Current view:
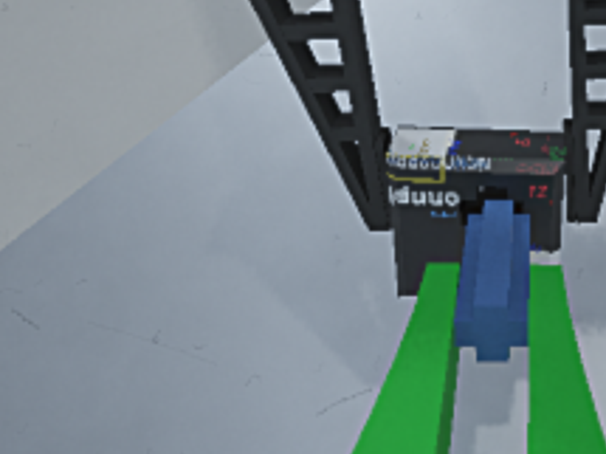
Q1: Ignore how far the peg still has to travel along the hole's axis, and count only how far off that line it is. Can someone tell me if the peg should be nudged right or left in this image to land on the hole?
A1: It should be nudged left.

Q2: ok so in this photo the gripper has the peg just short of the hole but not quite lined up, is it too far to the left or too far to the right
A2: too far to the right

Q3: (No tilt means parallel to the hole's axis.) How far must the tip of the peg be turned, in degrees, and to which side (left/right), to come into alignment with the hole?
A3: 2 degrees, right

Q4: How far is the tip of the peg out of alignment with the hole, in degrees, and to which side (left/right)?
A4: 2 degrees, left

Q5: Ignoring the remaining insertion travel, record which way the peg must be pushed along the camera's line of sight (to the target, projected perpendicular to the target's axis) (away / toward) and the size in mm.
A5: Toward, 1.8 mm

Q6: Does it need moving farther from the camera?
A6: No.

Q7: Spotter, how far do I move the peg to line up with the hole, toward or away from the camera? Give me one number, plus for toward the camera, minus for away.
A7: +1.8 mm
